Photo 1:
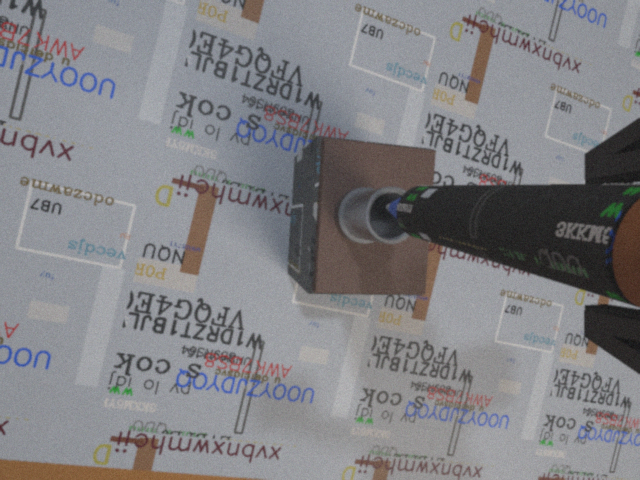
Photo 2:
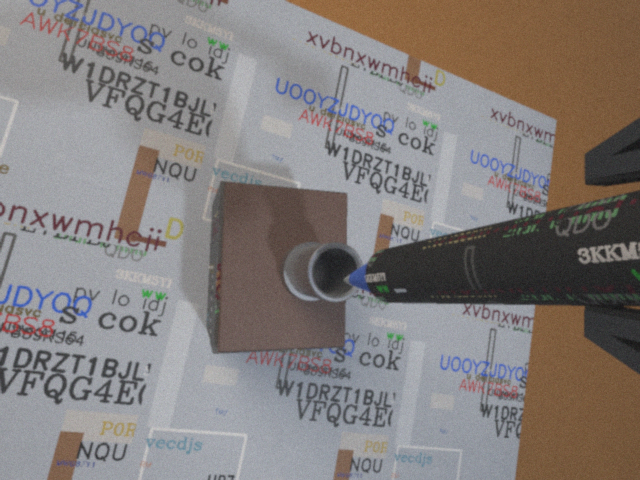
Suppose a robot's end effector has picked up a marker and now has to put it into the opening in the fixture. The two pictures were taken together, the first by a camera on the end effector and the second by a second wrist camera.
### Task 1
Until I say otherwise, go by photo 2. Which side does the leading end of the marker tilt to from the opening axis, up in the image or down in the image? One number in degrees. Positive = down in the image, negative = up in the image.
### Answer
+5
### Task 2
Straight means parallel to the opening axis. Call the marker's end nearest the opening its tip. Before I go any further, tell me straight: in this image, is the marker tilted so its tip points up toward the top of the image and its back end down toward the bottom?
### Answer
No
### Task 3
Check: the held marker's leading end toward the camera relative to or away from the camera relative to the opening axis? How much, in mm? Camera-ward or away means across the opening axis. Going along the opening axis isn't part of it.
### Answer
Away, 3.2 mm
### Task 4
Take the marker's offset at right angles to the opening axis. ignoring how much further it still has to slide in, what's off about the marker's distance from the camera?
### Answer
it's too far
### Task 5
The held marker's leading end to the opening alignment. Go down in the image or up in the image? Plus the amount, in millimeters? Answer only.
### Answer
Up, 3.1 mm
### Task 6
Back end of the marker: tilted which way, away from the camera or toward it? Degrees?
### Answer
Away from the camera, 3°
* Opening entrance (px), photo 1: (392, 215)
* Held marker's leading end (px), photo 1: (387, 207)
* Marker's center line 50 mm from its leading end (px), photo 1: (448, 216)
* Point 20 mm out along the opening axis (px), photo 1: (414, 215)
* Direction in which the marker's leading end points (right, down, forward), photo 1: [-0.17, -0.14, 0.98]
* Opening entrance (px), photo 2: (336, 271)
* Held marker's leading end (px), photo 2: (345, 280)
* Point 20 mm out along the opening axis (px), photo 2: (357, 272)
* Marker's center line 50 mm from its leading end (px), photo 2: (424, 271)
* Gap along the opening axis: 2.1 mm
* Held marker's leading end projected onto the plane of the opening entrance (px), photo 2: (343, 280)
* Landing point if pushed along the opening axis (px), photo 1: (385, 207)
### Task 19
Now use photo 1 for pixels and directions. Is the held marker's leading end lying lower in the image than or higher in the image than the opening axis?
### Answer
Higher
